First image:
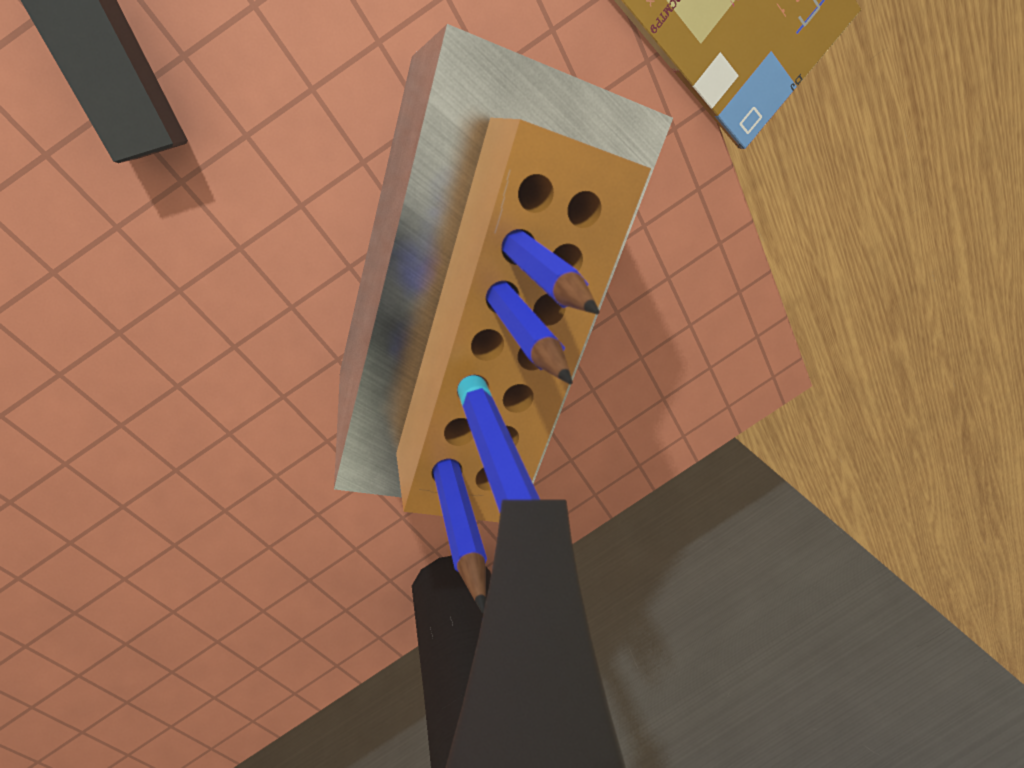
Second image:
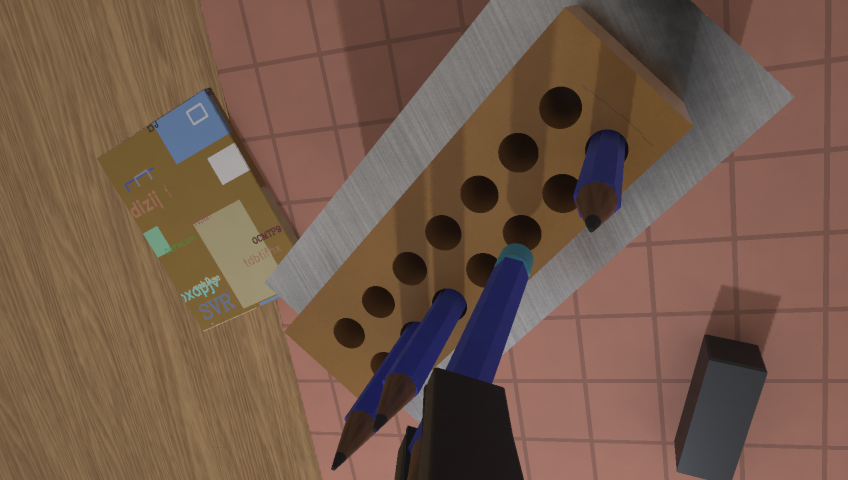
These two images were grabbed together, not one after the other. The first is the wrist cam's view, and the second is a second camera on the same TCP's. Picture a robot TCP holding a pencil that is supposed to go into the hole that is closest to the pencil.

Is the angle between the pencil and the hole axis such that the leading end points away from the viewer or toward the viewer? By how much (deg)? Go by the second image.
toward, 1°
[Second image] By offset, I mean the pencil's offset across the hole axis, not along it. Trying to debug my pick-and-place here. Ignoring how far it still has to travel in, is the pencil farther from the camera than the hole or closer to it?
Farther
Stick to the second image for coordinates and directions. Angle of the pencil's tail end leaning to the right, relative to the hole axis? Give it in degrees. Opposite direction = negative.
1
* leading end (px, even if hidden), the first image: (471, 387)
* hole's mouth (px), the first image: (473, 389)
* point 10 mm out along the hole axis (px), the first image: (479, 403)
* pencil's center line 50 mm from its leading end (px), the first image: (506, 472)
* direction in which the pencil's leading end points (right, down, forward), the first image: [-0.23, -0.40, 0.89]
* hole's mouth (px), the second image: (522, 233)
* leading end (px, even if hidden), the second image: (517, 258)
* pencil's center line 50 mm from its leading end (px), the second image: (480, 348)
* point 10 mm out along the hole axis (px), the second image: (516, 245)
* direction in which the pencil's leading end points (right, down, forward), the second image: [0.28, -0.35, 0.89]
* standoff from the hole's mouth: 7.4 mm
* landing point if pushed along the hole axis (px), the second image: (521, 248)
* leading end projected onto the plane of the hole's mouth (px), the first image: (467, 378)
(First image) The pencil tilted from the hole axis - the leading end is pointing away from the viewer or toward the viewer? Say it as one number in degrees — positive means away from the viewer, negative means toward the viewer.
1
